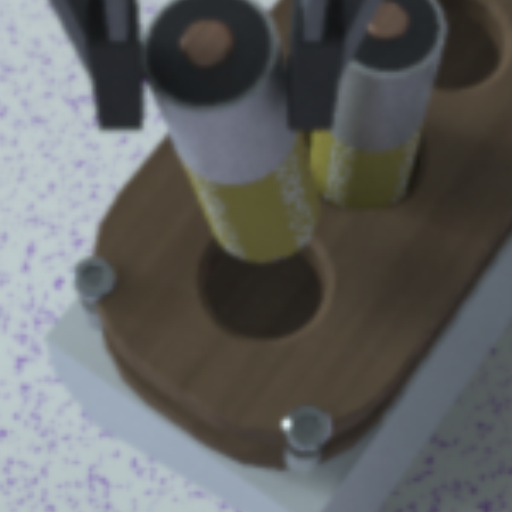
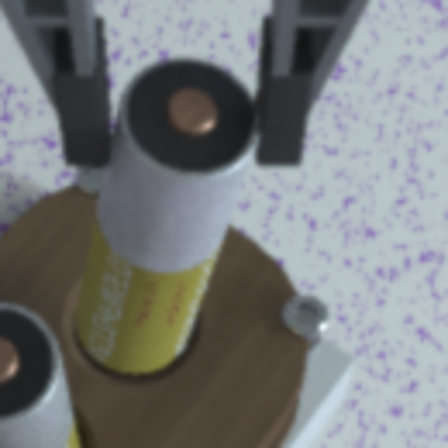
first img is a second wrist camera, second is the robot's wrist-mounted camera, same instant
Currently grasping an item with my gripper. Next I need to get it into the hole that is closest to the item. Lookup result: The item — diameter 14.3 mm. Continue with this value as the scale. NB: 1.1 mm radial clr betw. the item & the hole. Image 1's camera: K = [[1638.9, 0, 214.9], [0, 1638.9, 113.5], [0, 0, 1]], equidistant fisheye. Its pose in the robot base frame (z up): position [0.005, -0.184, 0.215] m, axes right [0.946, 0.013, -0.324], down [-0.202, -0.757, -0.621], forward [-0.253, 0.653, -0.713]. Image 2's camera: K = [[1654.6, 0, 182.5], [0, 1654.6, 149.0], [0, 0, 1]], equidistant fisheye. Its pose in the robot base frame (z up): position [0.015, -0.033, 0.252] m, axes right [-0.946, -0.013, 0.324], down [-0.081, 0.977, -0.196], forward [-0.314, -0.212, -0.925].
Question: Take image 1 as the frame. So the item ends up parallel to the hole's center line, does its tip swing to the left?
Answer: Yes

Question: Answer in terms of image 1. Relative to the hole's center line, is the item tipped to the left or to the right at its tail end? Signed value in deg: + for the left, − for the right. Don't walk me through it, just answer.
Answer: 8

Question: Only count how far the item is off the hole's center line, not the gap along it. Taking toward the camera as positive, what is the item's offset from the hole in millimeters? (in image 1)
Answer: -4.8 mm

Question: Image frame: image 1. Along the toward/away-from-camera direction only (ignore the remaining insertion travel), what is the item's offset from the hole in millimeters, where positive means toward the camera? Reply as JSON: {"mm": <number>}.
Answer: {"mm": -4.8}

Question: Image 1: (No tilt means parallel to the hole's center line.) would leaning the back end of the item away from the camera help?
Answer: yes

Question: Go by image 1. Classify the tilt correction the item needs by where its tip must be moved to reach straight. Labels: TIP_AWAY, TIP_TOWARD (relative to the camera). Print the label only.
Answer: TIP_TOWARD

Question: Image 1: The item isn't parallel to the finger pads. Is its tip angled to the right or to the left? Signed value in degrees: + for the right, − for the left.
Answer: 8
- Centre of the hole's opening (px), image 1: [265, 279]
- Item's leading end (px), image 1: [264, 210]
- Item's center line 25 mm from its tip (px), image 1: [239, 138]
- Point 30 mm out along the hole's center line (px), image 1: [272, 189]
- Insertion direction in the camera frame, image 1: [0.00, 0.45, 0.89]
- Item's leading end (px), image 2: [132, 321]
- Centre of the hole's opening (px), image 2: [132, 320]
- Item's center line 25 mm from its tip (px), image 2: [157, 230]
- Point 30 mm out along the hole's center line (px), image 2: [125, 229]
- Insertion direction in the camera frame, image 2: [0.00, 0.45, 0.89]
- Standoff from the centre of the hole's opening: 12.5 mm
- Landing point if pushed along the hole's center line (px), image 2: [135, 354]
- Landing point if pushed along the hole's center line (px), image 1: [262, 246]

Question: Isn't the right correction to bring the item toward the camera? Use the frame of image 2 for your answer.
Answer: No

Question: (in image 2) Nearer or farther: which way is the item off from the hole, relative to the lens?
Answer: Nearer
